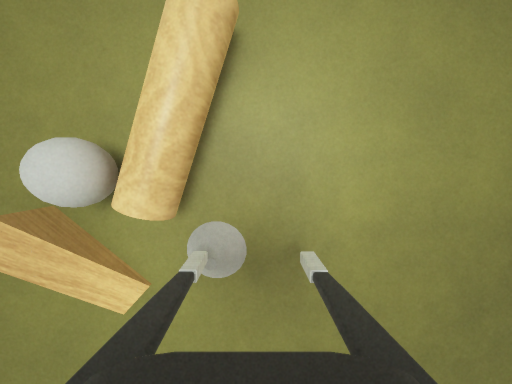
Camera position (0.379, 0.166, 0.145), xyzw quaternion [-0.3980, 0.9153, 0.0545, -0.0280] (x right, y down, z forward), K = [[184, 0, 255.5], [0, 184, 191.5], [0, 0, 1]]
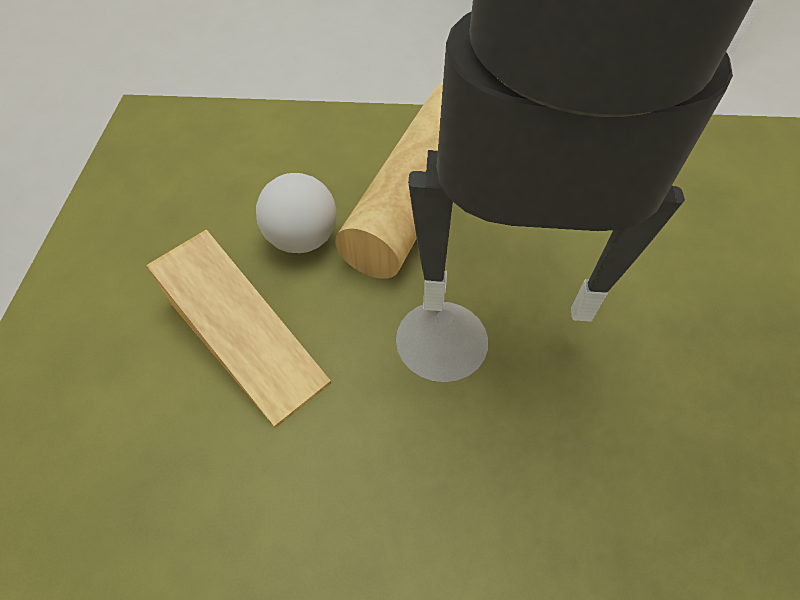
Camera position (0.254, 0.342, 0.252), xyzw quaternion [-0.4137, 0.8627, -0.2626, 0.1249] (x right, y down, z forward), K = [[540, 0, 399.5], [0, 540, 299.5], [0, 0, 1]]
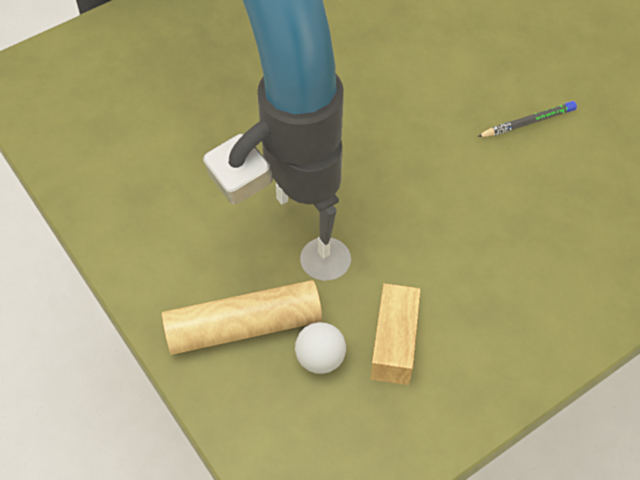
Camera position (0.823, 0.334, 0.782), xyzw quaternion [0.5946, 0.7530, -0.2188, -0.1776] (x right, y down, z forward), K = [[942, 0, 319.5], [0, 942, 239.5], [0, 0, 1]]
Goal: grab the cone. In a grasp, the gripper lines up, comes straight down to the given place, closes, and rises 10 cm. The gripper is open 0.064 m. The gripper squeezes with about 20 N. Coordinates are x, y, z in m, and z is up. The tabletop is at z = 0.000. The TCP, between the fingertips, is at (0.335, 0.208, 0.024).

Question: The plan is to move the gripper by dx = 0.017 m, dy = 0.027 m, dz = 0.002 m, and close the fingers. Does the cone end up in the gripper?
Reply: No

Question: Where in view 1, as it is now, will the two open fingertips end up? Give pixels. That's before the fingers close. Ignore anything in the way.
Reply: (161, 266) and (254, 266)

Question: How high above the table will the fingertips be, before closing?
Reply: 0.026 m

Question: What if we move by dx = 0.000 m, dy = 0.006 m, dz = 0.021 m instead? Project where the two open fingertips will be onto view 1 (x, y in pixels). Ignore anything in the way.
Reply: (191, 279) and (300, 280)

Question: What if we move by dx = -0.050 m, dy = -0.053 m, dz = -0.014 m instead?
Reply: (306, 247) and (388, 248)

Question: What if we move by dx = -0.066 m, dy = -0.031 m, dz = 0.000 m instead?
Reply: (303, 291) and (392, 291)

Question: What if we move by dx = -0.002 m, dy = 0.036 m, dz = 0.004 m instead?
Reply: (170, 294) and (263, 295)

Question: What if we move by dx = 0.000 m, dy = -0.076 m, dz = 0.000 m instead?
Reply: (289, 181) and (385, 182)

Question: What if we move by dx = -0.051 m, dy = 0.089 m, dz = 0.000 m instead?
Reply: (171, 378) and (256, 378)
